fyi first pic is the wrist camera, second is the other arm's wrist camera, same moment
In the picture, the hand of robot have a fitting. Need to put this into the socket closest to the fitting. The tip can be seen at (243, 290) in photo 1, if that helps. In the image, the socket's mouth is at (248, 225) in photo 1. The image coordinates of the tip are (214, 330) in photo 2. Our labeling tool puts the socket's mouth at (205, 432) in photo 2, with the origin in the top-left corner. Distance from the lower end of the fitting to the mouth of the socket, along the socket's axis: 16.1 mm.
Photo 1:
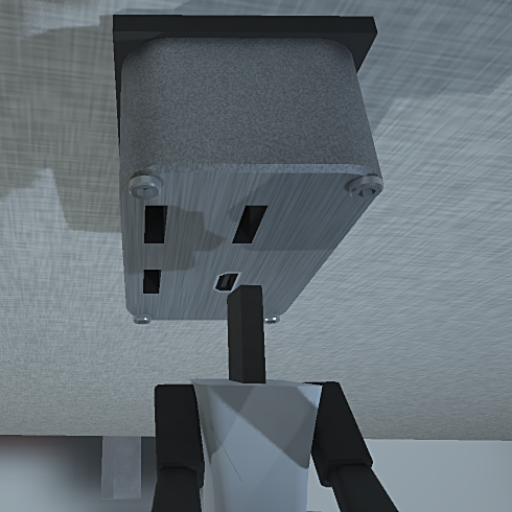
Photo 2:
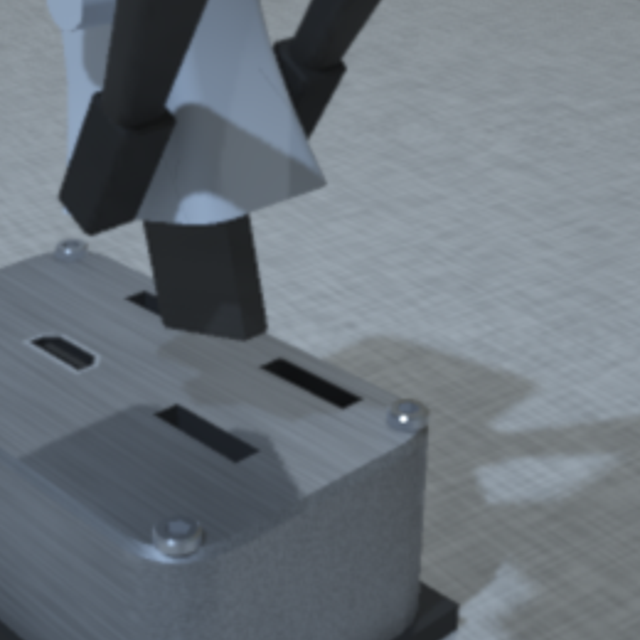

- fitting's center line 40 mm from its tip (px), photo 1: (249, 486)
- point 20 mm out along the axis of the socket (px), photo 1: (257, 306)
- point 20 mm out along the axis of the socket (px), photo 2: (200, 312)
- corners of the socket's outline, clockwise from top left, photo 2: (152, 414), (177, 403), (261, 451), (235, 463)
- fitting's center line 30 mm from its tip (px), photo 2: (177, 123)
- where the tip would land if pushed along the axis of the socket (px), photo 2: (217, 425)
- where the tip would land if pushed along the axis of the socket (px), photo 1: (237, 226)

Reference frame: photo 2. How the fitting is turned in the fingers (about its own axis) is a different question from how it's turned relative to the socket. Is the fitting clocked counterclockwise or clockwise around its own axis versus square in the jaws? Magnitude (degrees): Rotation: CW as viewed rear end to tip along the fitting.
0°

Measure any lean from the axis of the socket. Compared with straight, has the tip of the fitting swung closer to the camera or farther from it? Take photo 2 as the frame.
closer

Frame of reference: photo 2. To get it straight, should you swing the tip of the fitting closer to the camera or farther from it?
farther

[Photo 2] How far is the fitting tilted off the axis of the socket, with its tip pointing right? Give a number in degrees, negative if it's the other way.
8

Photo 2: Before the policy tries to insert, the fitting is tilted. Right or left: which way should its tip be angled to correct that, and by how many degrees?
Left, 8 degrees

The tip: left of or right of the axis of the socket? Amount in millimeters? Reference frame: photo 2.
right, 2 mm

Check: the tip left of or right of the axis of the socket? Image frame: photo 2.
right

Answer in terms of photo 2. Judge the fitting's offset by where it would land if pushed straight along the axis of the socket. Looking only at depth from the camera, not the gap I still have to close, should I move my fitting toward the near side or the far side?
Toward the near side.

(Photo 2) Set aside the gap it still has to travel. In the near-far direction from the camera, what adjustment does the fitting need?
Move it nearer the camera.
